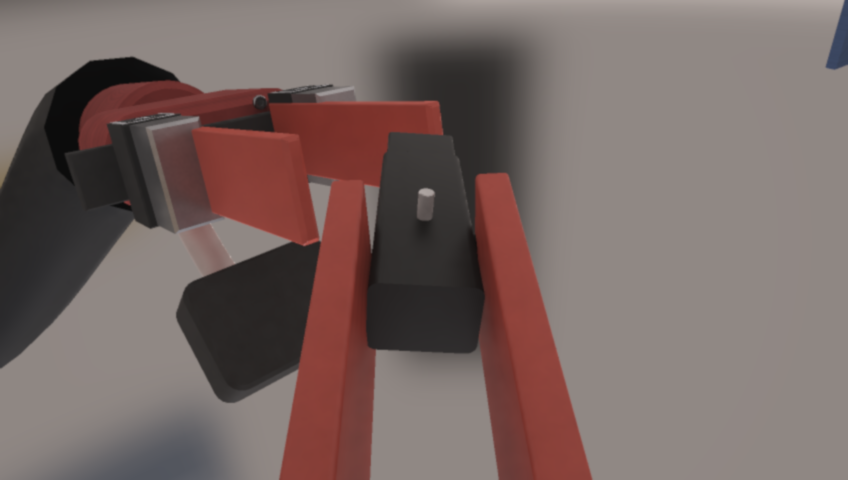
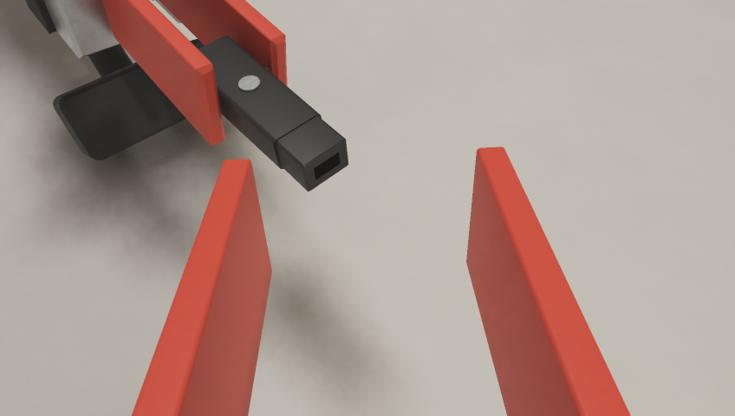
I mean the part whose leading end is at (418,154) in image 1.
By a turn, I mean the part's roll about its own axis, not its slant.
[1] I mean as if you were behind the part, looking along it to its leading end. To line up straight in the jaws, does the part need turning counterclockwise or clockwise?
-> counterclockwise
